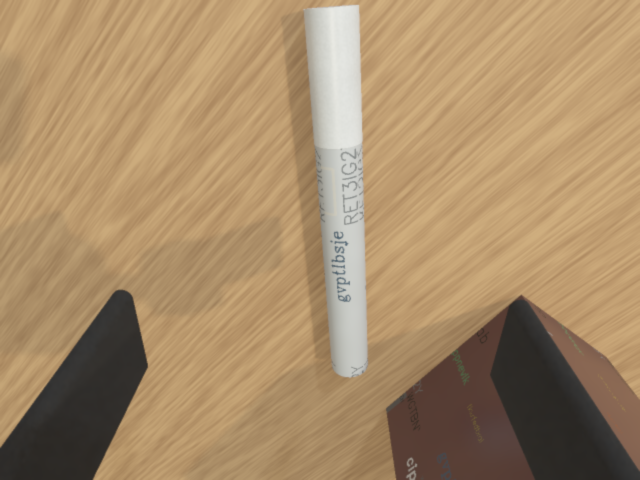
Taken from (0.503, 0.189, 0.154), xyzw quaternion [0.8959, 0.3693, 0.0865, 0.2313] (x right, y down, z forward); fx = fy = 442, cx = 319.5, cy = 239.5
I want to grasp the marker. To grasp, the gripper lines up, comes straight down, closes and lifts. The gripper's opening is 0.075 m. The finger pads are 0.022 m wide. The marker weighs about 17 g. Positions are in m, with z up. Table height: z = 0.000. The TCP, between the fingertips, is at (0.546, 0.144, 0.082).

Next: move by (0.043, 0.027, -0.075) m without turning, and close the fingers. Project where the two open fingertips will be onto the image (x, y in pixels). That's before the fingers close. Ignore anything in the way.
(355, 220) and (559, 225)

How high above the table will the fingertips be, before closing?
0.007 m

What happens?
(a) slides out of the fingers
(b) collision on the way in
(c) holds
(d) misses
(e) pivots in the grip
b
